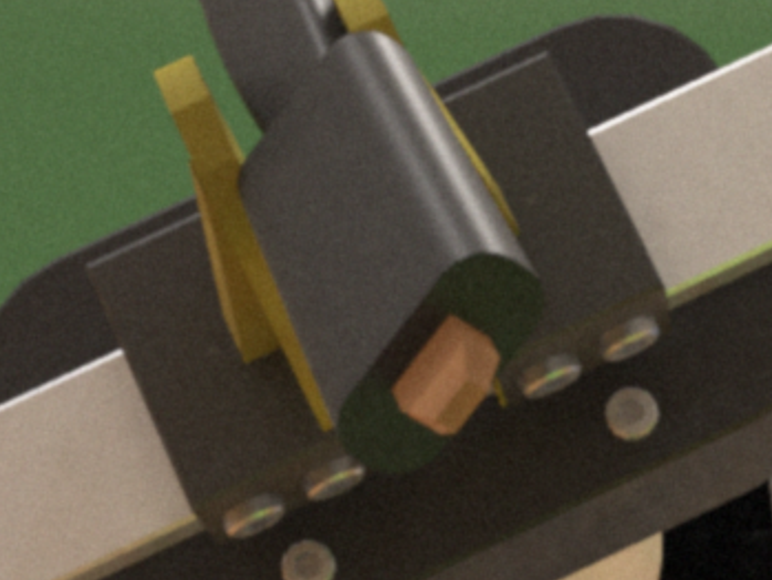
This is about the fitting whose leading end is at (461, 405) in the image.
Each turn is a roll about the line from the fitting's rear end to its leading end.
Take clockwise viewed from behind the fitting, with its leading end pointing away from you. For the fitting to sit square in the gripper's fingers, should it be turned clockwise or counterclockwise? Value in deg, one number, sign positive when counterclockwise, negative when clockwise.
+30.7
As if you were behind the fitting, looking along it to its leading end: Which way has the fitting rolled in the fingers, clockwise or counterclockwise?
clockwise
